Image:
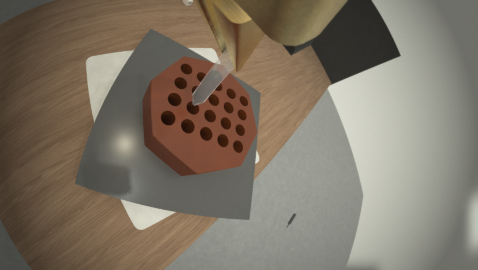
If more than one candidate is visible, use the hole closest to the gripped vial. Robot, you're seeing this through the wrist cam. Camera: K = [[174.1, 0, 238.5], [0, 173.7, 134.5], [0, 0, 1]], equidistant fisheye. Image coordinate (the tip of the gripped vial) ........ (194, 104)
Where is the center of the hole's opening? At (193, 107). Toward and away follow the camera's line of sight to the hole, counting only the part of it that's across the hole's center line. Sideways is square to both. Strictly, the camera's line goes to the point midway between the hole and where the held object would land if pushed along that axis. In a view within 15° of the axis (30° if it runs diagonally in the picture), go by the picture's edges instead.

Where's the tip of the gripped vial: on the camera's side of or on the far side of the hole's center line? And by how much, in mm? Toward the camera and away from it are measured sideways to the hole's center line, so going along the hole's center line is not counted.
3.9 mm to the camera's side

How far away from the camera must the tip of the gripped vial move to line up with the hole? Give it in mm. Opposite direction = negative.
3.9

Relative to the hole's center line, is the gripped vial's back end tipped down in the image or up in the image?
Up

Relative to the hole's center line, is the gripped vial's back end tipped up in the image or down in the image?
Up

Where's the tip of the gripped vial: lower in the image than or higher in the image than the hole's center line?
Higher

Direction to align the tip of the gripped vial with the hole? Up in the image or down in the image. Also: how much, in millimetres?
3.1 mm down

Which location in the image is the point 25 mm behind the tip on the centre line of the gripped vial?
(201, 93)

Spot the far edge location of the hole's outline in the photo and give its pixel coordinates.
(197, 104)

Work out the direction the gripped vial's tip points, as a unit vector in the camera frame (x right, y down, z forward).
[-0.57, 0.38, 0.73]

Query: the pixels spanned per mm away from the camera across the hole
0.6

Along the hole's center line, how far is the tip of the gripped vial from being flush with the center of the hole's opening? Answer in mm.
Can't tell exactly at this size: roughly 0 to 17 mm. A closer look would help.

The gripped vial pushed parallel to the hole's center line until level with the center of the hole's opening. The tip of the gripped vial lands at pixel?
(189, 107)
